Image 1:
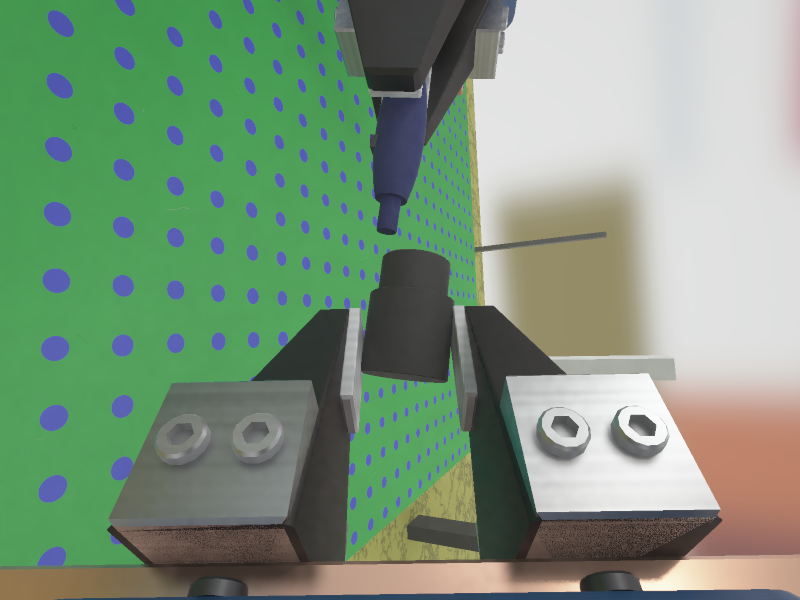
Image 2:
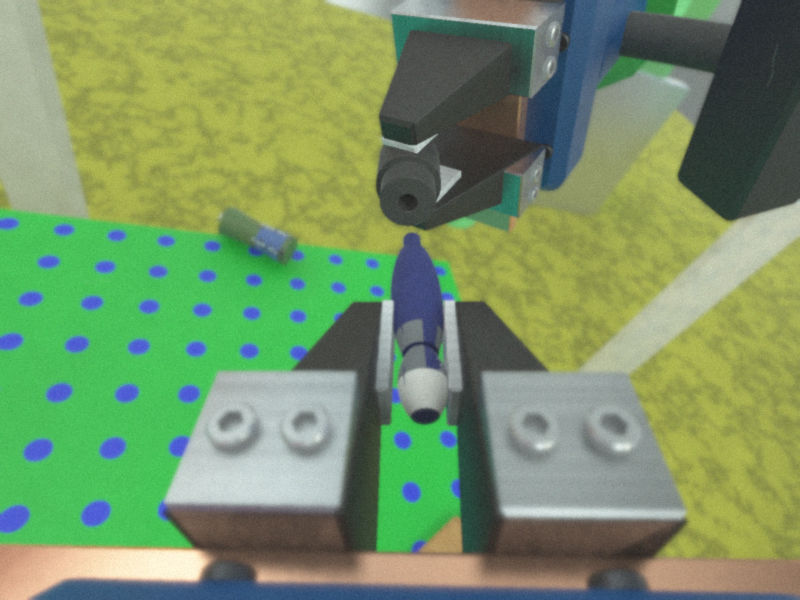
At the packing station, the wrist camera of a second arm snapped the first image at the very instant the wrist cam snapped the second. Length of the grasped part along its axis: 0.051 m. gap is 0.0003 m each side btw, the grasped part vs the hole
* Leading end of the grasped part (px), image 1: [386, 231]
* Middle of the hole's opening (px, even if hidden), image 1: [416, 260]
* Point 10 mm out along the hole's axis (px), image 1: [421, 216]
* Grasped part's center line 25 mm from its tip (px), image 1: [401, 124]
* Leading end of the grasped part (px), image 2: [411, 239]
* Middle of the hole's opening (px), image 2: [407, 202]
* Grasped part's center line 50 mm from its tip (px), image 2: [424, 409]
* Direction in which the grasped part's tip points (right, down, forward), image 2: [-0.02, -0.66, 0.75]
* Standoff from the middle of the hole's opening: 0.56 cm
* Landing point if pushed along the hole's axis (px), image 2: [411, 226]
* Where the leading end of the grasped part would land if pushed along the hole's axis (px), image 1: [383, 256]

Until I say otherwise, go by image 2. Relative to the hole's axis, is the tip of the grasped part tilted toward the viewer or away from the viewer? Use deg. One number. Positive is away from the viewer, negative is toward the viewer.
1

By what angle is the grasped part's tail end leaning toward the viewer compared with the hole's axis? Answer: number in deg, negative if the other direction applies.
1

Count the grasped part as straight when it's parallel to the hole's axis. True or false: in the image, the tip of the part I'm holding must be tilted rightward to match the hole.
True

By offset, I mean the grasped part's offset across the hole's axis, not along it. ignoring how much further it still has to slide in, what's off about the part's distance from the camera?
it's too far
